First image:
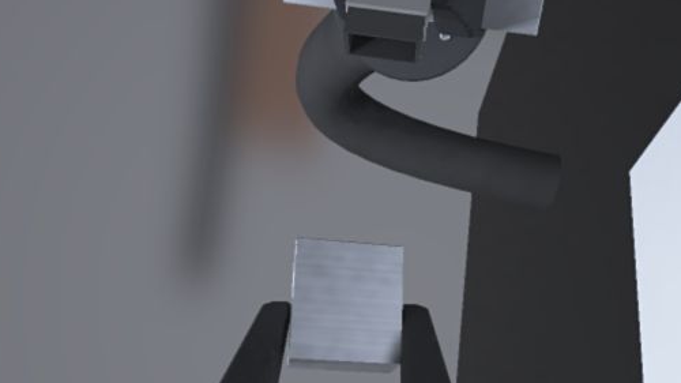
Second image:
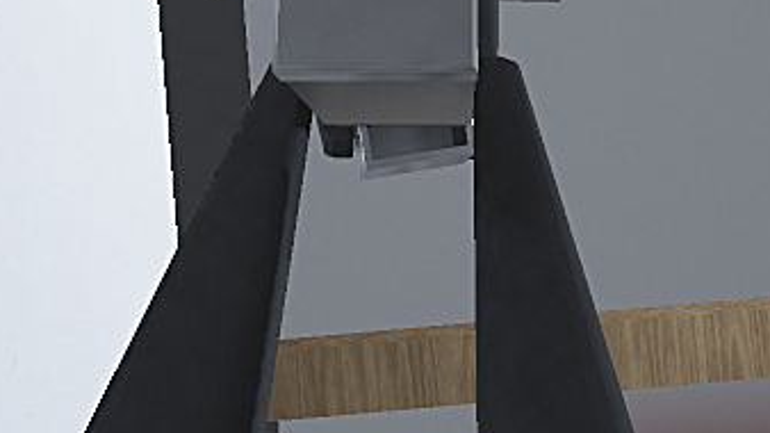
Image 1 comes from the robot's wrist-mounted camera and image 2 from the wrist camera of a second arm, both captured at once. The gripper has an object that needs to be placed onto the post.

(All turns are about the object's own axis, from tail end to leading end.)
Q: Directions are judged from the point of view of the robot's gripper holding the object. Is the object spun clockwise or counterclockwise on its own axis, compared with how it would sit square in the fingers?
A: clockwise
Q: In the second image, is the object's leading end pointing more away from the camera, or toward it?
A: toward
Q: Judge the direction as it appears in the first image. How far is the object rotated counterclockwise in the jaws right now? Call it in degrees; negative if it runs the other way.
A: -10.1
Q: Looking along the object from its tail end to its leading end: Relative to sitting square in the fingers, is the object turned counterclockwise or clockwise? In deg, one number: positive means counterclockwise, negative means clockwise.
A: -10.1
